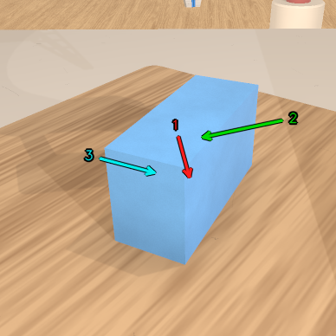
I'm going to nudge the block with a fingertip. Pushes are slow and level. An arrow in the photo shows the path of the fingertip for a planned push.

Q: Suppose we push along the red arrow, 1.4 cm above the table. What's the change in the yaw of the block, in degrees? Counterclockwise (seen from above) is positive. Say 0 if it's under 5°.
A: -22
